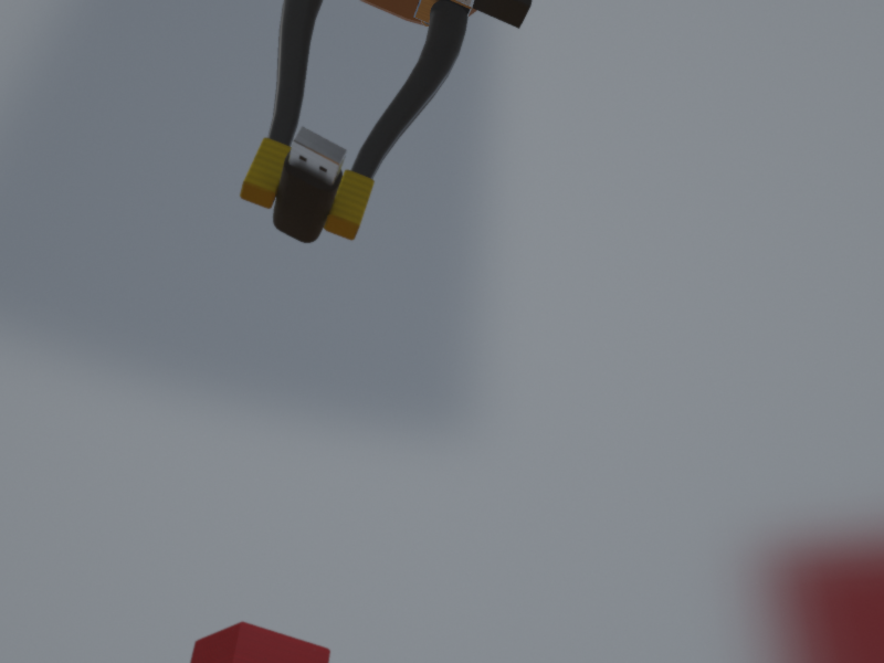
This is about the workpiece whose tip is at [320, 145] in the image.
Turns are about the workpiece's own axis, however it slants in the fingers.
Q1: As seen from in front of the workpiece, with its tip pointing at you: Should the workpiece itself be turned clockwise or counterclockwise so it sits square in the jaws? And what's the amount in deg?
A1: counterclockwise, 7.3 degrees
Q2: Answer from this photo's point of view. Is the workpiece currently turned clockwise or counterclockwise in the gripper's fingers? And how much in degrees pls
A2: clockwise, 7.3 degrees
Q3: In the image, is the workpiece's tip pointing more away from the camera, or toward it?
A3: toward
